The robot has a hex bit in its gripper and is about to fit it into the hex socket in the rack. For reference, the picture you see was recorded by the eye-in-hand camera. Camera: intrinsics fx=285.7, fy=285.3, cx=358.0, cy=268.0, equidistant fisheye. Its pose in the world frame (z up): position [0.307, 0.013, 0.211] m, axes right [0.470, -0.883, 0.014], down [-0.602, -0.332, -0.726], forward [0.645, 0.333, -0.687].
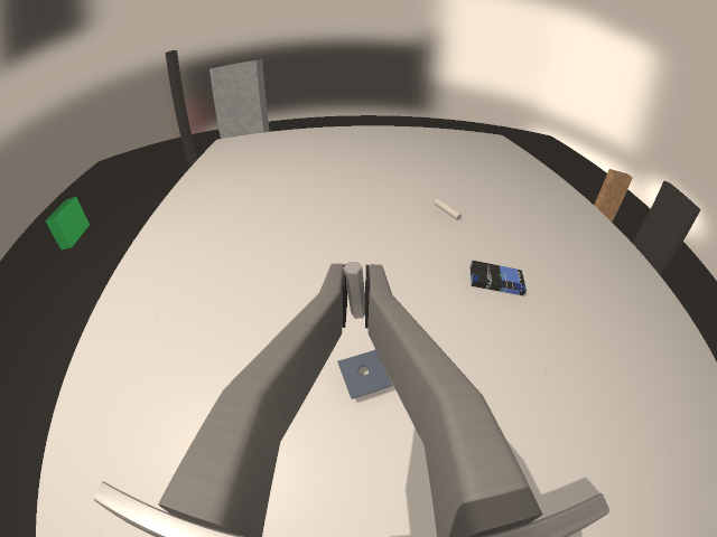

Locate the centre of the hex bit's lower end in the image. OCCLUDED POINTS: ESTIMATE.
(359, 313)
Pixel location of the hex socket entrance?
(363, 370)
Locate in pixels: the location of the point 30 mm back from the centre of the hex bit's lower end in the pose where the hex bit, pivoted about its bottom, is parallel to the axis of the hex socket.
(360, 270)
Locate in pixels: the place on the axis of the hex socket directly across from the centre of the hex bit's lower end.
(368, 297)
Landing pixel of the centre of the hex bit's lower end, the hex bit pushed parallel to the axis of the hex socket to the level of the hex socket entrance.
(357, 382)
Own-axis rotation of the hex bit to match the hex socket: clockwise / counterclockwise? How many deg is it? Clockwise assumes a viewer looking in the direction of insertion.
Can't tell exactly from this view: somewhere between 15.0° counterclockwise and 44.0° counterclockwise. I'd look again from closer, or from another side.
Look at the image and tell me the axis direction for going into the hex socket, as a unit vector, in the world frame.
[0.00, 0.00, -1.00]
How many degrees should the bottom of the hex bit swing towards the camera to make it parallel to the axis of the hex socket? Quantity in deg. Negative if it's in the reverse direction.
2.0
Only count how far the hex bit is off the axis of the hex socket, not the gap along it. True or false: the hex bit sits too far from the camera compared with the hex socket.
False
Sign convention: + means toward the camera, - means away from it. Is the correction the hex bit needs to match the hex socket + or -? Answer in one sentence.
The correction is -.
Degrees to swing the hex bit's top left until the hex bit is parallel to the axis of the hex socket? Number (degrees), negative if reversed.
-5.4
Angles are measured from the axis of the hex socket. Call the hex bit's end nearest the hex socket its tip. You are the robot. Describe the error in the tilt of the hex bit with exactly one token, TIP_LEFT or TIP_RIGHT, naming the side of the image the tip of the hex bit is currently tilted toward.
TIP_RIGHT
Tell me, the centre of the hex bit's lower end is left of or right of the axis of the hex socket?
left
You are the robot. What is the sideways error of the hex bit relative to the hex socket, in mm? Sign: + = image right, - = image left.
-5 mm
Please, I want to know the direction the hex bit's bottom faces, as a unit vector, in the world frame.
[0.07, -0.07, -0.99]
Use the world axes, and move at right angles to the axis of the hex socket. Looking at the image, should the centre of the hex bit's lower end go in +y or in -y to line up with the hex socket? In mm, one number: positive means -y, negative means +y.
-1
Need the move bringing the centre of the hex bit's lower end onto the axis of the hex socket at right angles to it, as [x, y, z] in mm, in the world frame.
[11.9, 0.6, 0.0]
